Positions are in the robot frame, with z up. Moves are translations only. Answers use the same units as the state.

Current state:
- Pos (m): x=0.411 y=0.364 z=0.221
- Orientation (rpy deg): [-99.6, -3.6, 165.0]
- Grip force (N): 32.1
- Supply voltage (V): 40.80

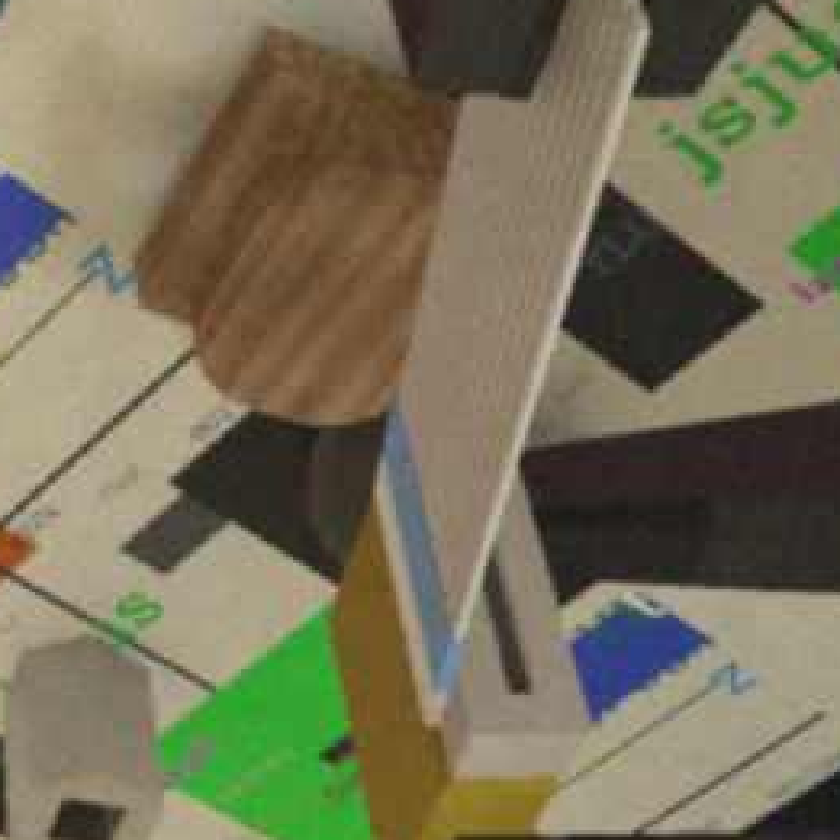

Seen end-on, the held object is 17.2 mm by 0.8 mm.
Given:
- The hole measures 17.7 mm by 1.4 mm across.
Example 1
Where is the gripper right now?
x=0.411 y=0.364 z=0.221
